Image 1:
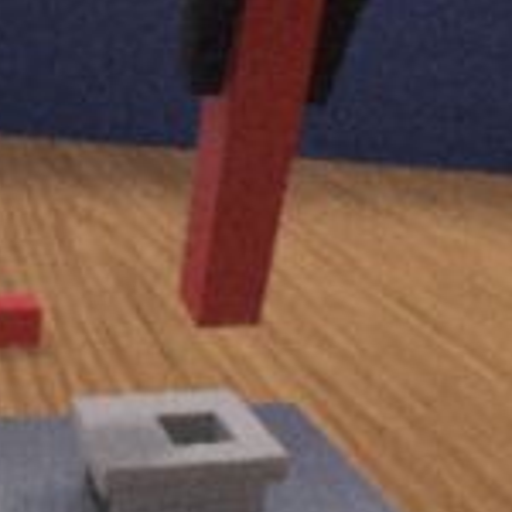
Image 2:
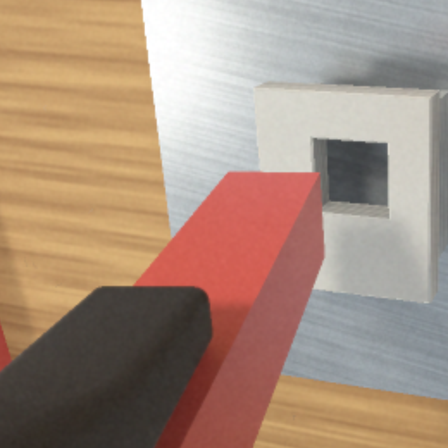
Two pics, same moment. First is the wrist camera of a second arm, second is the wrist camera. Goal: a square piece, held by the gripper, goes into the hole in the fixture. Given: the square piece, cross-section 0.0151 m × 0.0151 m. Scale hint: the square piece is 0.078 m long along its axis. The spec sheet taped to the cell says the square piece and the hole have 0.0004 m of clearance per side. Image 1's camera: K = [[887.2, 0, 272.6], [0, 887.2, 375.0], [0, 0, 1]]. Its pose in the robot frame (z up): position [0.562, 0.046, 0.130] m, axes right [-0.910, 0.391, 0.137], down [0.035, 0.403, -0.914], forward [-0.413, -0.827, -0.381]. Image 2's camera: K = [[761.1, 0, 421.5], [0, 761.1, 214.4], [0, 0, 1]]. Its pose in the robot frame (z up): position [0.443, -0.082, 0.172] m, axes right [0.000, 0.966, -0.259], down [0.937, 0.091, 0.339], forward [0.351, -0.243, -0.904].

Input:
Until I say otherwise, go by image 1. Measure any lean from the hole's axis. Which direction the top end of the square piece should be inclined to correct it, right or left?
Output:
It should be inclined to the left.
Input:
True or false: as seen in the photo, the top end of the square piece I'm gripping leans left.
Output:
False
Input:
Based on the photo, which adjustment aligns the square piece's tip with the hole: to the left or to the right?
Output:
left
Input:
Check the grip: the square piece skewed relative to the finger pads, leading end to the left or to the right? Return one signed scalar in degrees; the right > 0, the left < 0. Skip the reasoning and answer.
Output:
3
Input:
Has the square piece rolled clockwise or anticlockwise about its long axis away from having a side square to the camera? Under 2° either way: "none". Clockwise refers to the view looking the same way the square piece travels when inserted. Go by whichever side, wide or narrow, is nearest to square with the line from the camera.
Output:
anticlockwise
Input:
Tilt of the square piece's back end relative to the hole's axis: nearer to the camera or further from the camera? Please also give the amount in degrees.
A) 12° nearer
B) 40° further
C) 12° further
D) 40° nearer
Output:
A
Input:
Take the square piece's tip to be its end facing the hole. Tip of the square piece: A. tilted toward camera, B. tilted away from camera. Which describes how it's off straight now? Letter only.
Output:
B
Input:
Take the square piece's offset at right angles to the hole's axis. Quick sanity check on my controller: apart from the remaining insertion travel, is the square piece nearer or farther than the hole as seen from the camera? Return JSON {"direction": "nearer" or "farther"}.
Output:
{"direction": "farther"}
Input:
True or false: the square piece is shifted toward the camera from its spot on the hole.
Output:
False
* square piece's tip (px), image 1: (218, 310)
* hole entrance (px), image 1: (195, 427)
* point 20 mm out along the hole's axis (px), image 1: (204, 351)
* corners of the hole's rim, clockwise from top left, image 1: (155, 414), (215, 411), (238, 440), (174, 445)
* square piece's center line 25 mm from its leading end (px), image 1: (234, 212)
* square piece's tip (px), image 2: (278, 213)
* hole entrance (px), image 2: (350, 179)
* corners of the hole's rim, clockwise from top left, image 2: (312, 138), (387, 143), (388, 219), (315, 212)
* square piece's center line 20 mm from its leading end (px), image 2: (246, 268)
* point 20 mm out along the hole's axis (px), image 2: (311, 212)
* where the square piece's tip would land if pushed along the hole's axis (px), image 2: (340, 164)
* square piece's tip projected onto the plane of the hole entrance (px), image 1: (204, 423)
